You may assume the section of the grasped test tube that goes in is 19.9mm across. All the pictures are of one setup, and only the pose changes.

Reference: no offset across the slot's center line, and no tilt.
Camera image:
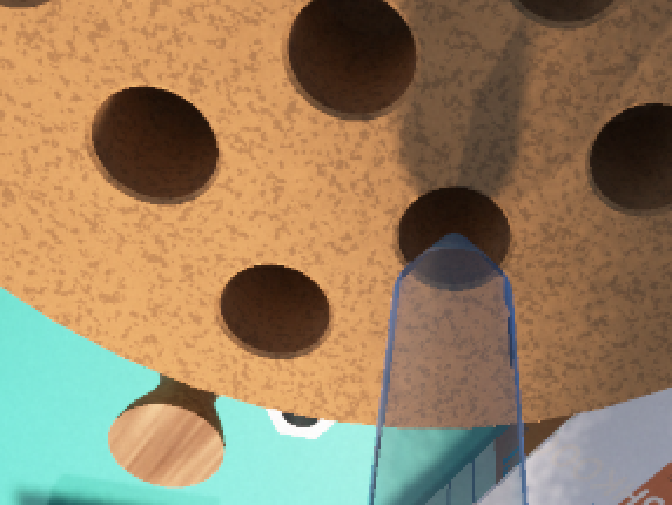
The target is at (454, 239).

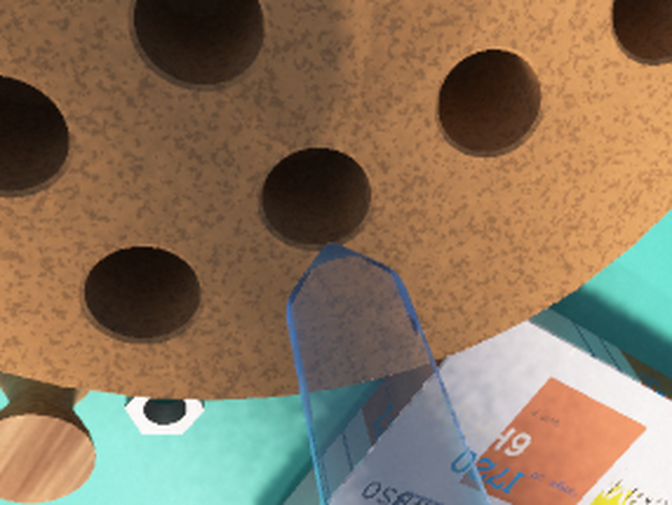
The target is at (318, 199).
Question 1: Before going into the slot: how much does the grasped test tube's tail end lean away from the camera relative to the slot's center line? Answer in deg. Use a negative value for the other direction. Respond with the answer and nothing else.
0

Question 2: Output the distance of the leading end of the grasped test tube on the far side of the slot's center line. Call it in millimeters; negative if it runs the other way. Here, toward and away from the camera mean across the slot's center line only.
+2.8

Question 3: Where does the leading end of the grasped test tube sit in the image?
(333, 255)

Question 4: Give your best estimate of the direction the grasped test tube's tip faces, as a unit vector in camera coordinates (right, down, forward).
[-0.31, -0.53, 0.79]

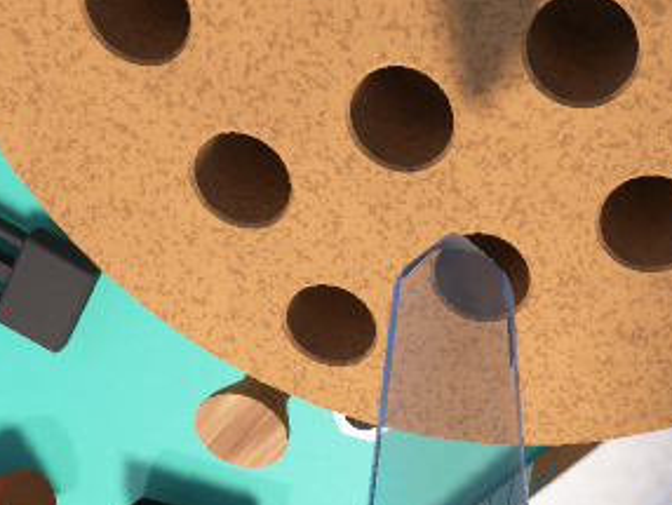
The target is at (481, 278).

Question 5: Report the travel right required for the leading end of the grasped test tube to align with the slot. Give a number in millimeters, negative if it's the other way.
+7.1

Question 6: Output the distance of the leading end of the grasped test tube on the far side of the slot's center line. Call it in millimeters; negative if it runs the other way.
-18.5

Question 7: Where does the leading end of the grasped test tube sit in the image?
(454, 244)

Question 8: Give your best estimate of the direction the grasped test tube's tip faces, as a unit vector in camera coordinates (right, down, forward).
[-0.05, -0.56, 0.83]

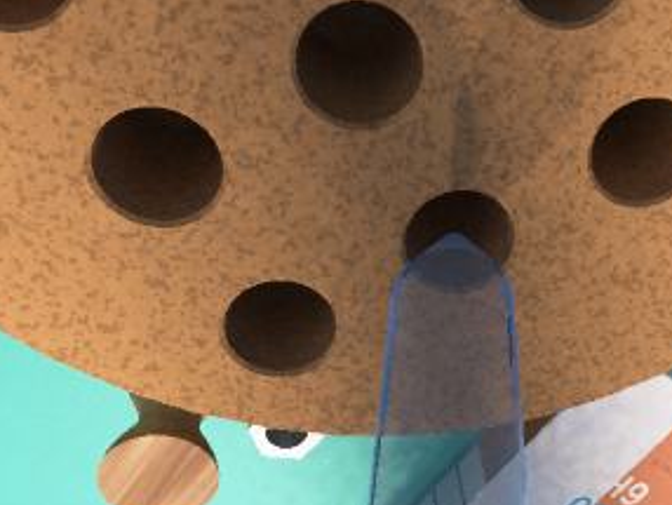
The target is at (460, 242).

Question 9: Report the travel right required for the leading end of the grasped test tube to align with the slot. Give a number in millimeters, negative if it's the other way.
+1.3

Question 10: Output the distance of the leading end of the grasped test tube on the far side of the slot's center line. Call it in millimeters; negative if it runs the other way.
-1.8

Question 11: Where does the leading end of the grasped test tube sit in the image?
(454, 244)

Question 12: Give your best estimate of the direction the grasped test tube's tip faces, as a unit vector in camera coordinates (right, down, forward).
[-0.05, -0.56, 0.83]

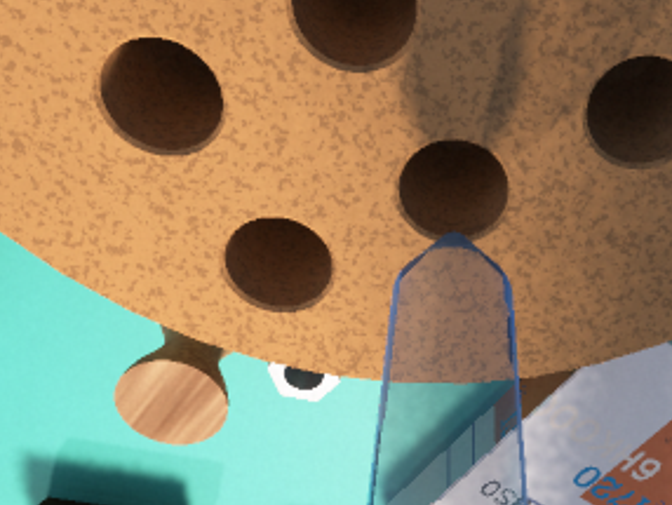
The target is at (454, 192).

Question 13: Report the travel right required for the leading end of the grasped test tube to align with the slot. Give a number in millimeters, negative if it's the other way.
-0.2

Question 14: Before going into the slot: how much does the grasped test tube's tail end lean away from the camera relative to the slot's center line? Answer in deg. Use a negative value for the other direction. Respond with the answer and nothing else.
0

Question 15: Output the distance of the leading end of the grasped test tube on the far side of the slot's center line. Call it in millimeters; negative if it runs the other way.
+5.2

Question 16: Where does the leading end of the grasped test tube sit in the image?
(453, 243)

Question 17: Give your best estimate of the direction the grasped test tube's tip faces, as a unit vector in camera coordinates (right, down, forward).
[-0.05, -0.56, 0.83]

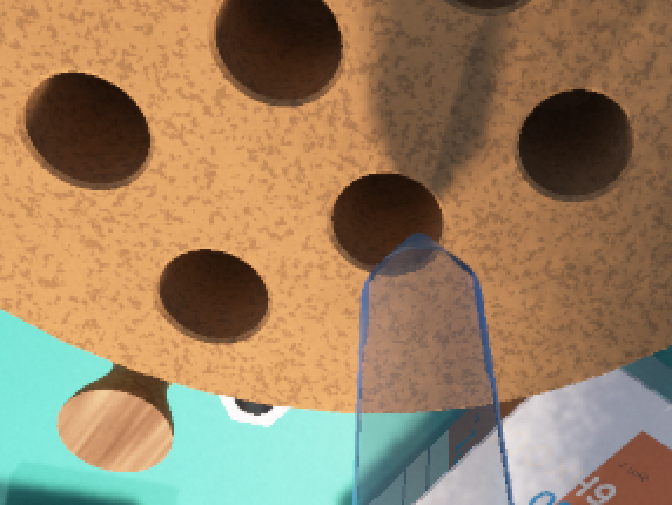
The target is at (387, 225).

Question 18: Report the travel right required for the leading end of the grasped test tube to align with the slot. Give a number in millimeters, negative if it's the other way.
-6.0

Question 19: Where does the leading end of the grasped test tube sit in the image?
(419, 244)

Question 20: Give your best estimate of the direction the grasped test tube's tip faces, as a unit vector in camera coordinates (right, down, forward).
[-0.12, -0.56, 0.82]
